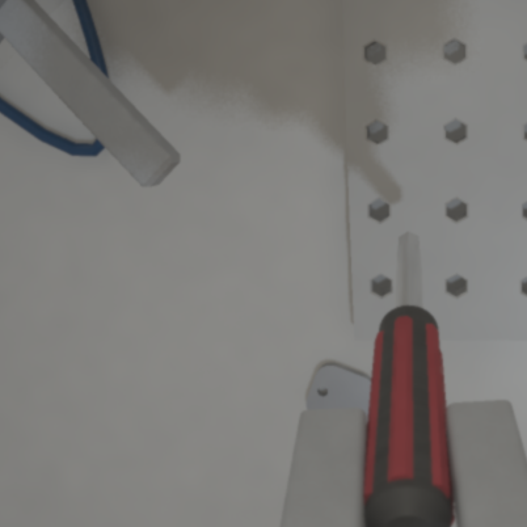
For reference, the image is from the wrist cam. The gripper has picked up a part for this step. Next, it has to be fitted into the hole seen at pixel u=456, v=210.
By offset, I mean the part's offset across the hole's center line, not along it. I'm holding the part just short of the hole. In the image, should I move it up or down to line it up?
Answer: up

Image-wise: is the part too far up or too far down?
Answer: Too far down

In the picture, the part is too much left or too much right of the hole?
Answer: Too much left

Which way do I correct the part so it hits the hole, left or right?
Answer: right

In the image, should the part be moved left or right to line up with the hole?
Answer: Right

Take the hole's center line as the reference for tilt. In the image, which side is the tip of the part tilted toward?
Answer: Left

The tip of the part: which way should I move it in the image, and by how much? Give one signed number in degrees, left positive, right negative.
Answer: -3.2°

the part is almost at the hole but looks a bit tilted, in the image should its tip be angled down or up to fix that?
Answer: its tip should be angled down.
